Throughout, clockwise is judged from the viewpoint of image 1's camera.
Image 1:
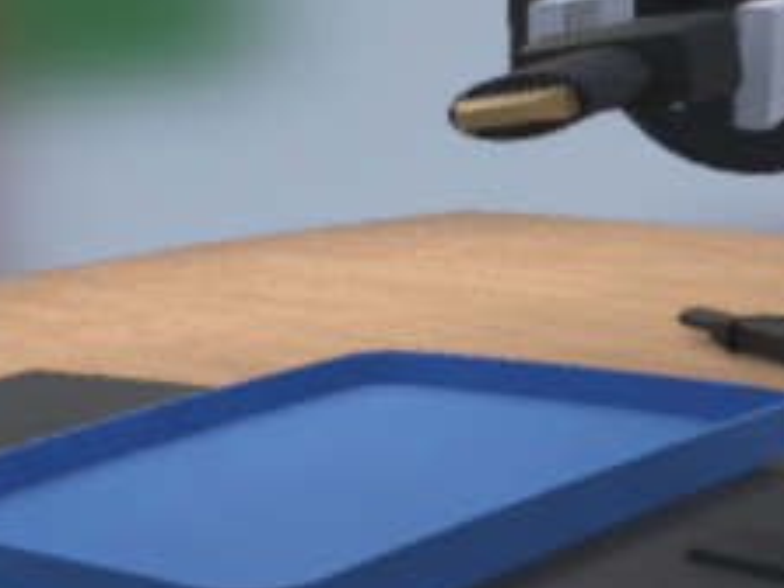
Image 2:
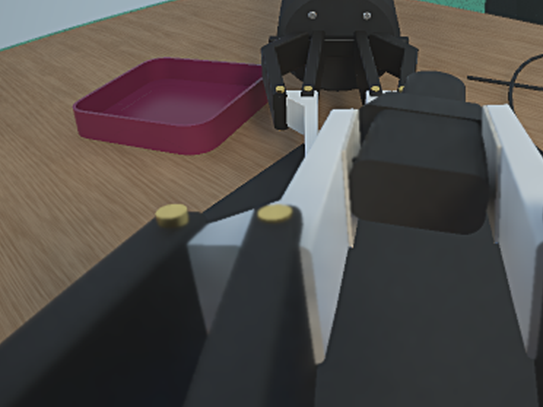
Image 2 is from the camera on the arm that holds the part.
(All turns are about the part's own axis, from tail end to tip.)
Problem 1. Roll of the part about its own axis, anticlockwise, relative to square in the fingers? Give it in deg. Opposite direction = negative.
9

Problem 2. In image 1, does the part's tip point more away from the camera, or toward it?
toward

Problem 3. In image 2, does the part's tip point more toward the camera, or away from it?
away

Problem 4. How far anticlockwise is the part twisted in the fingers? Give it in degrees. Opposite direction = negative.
9
